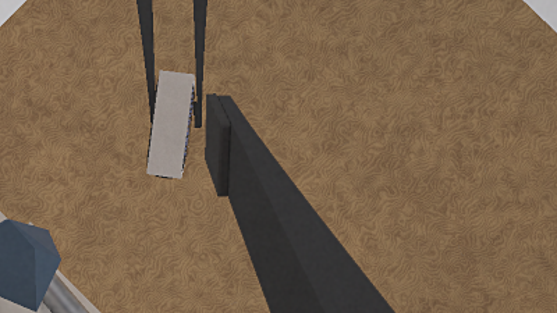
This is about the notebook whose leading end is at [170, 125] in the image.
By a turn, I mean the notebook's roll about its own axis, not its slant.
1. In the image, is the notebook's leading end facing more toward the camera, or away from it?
Toward
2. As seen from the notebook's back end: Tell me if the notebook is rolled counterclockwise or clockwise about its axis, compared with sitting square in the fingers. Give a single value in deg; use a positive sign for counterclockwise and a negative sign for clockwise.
9
